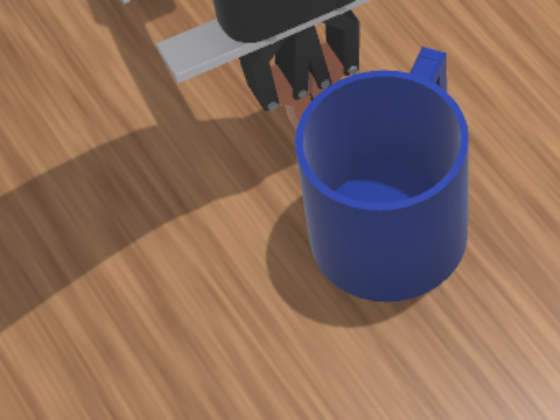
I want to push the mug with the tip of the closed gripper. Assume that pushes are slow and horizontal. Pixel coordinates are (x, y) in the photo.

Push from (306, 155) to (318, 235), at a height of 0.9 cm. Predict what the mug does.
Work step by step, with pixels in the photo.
In the photo, it goes mostly down.
The center of mass is at (391, 184). Projected to the push's height, it's at (393, 213).
The push's line passes left of the center of mass.
Pushing down, left of the center of mass, turns it counterclockwise.
Answer: It slides, and turns counterclockwise by about 25° (seen from above).
